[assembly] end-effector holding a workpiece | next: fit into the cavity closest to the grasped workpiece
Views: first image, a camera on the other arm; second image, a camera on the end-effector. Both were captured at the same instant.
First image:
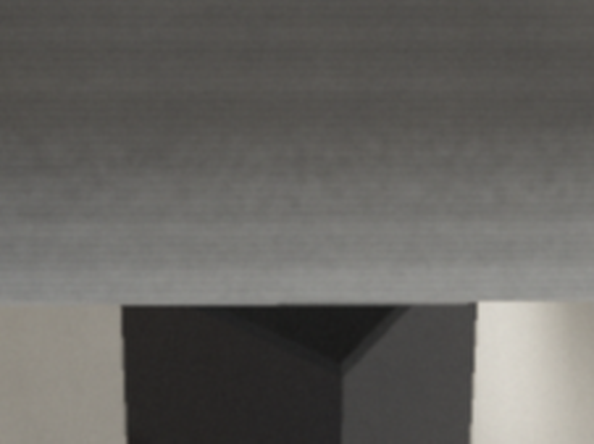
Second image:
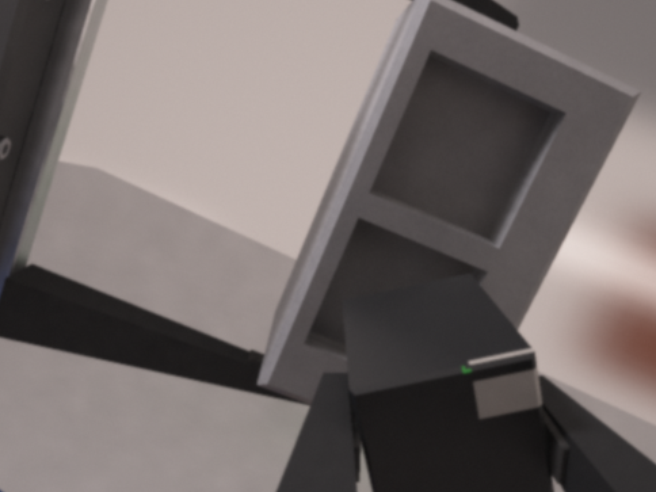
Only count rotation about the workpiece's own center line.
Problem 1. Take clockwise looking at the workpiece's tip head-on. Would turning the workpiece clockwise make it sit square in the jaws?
No
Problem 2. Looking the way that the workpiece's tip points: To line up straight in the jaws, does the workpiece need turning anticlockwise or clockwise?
Clockwise
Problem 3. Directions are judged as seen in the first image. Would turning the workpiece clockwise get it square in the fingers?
No
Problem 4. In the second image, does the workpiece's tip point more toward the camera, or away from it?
Away
